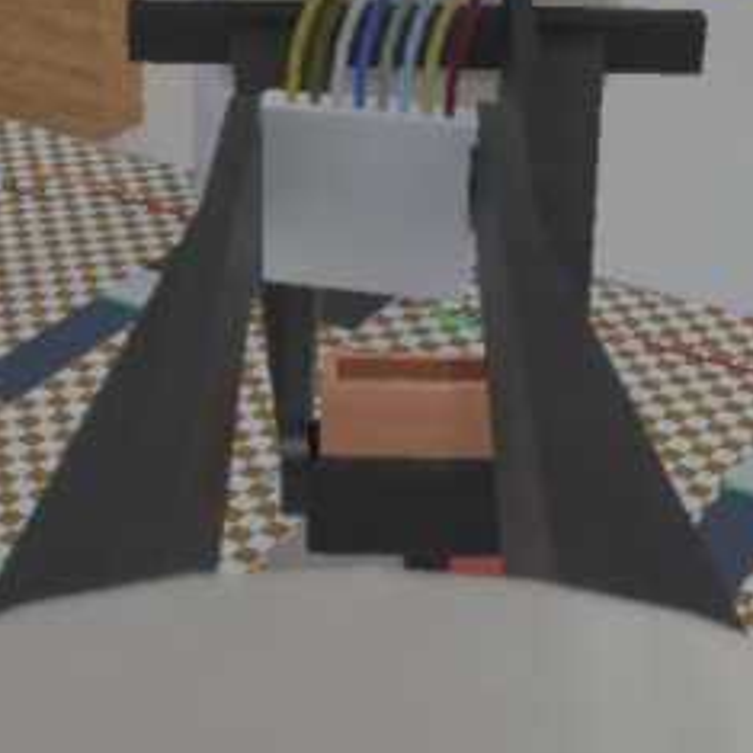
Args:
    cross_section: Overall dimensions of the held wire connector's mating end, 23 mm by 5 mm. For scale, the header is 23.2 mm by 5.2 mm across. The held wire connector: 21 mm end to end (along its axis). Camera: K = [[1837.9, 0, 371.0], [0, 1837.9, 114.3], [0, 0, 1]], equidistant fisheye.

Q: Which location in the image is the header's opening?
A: [435, 369]
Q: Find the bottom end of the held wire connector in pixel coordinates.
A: [366, 283]
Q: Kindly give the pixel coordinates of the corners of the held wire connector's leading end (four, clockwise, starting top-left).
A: [273, 262], [469, 284], [462, 304], [262, 281]
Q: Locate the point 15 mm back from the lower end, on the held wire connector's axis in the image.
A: [368, 161]
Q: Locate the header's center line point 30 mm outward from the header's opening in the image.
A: [445, 134]
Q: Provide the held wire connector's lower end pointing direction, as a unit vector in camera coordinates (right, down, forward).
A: [-0.02, 0.93, 0.37]
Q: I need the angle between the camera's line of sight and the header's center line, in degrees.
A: 60°
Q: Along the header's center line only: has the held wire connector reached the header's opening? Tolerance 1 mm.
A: no
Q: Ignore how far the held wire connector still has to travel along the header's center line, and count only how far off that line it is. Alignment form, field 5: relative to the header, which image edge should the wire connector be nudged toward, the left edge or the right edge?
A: Right edge
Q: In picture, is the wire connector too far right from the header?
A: No
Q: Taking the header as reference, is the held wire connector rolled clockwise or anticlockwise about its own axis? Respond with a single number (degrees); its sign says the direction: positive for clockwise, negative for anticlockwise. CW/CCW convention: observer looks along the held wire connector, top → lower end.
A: 11
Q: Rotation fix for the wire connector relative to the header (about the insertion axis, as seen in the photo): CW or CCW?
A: CCW
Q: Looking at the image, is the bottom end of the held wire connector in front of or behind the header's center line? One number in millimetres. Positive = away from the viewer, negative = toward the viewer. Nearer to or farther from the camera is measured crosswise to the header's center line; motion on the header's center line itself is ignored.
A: -2.3
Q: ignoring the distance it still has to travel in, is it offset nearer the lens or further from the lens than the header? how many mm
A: nearer the lens, 2.3 mm
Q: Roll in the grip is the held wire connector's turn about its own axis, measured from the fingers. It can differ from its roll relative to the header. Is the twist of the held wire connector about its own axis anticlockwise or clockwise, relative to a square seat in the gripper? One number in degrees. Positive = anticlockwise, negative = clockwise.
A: -11
